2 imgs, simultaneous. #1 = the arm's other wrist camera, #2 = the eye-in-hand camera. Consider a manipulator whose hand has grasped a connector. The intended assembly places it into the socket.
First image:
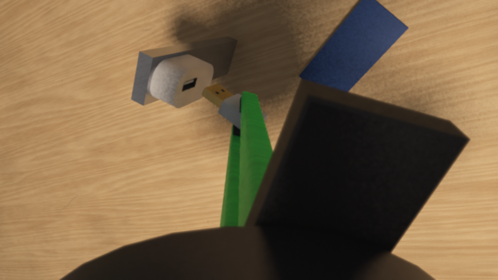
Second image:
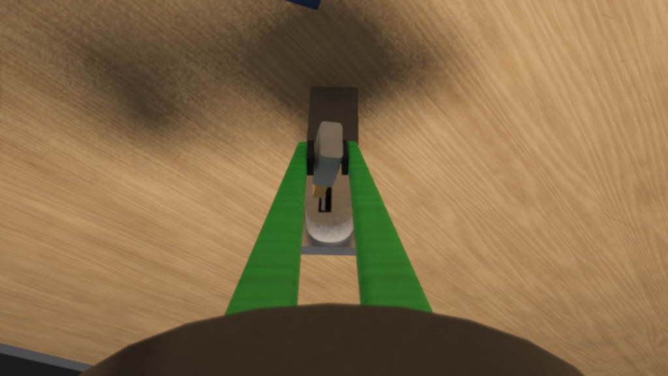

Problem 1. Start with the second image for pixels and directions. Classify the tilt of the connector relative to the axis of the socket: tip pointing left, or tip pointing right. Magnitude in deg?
Left, 9°
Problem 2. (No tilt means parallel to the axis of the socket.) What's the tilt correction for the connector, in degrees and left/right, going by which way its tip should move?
9° right
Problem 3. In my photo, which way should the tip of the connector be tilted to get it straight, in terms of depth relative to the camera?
Toward the camera
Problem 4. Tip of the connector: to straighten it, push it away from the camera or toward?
Toward
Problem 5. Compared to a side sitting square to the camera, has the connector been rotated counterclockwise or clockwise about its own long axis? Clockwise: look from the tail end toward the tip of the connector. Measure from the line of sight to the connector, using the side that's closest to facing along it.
Counterclockwise
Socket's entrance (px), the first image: [189, 84]
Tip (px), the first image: [209, 88]
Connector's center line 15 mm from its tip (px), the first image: [233, 106]
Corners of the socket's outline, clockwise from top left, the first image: [183, 82], [197, 77], [194, 86], [181, 91]
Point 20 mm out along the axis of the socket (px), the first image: [223, 100]
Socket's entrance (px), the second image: [325, 199]
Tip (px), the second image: [318, 184]
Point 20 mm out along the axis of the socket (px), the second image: [324, 170]
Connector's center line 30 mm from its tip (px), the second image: [331, 140]
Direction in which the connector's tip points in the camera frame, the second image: [-0.17, 0.50, 0.85]
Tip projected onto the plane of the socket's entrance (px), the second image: [318, 200]
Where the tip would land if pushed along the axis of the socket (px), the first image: [190, 79]
